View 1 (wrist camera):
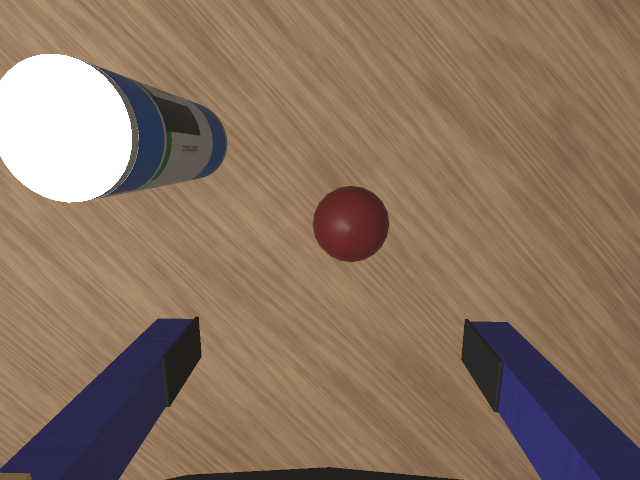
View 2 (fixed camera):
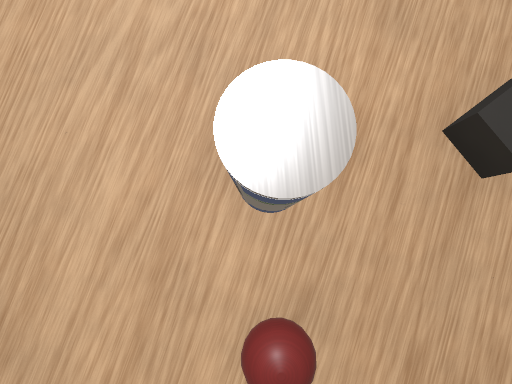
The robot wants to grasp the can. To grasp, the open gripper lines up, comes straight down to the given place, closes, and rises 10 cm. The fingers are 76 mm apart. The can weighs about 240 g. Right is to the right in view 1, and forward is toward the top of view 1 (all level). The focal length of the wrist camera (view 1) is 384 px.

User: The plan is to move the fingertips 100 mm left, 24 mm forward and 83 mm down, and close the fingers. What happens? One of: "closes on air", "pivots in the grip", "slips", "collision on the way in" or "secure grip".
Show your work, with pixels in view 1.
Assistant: Open fingertips: (52, 212) and (204, 212)
Their height above the table: 93 mm
Way in: clear.
Between the pads: nothing. They close 4 mm to the side of it.
Answer: closes on air
